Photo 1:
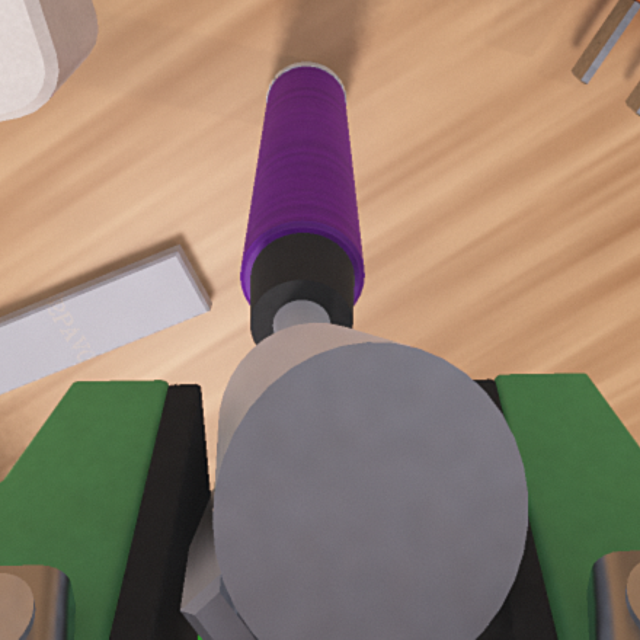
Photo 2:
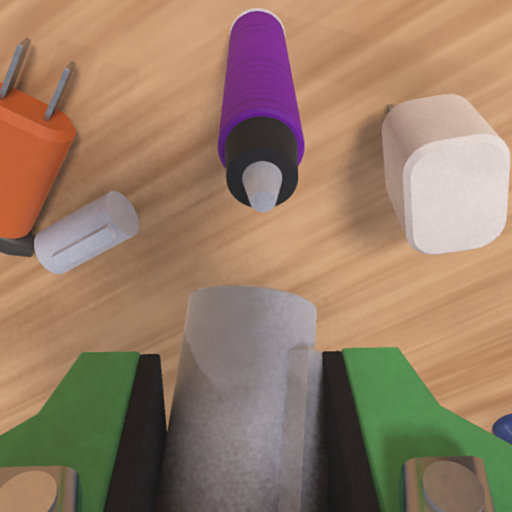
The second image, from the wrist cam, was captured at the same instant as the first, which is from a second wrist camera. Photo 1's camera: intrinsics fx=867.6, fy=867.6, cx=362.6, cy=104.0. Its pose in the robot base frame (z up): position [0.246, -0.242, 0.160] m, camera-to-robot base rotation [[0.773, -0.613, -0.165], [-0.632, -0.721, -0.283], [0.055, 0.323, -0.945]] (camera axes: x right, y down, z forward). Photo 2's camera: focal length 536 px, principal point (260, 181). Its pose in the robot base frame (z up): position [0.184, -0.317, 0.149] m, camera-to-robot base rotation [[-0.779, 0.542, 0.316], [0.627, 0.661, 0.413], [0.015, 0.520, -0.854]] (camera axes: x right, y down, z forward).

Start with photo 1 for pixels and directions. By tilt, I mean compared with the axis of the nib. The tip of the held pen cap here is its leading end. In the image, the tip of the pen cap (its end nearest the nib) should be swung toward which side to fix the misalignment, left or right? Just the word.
right
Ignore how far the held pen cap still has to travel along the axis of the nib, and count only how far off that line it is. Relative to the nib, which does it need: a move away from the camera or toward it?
away
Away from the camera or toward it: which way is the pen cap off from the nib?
toward
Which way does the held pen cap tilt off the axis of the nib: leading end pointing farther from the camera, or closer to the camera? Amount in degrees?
farther, 31°
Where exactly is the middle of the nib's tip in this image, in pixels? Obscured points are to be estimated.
(300, 360)
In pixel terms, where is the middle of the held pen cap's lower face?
(315, 421)
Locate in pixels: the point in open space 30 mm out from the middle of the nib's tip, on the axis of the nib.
(295, 621)
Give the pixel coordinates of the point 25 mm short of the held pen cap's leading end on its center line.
(360, 486)
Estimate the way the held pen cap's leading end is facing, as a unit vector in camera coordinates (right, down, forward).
[-0.15, 0.21, 0.97]
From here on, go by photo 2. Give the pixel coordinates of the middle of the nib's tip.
(263, 201)
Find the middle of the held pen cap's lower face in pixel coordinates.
(253, 303)
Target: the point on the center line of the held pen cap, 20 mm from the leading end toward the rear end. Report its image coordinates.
(233, 485)
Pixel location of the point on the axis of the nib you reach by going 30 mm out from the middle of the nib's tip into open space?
(269, 371)
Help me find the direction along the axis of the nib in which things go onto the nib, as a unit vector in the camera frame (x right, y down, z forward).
[-0.01, -0.52, 0.85]
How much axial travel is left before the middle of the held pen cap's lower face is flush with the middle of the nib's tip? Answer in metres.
0.0156 m
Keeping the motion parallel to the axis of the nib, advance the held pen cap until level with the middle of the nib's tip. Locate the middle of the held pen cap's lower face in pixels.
(252, 229)
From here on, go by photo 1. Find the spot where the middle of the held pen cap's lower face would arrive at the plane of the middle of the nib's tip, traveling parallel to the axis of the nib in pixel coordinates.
(314, 317)
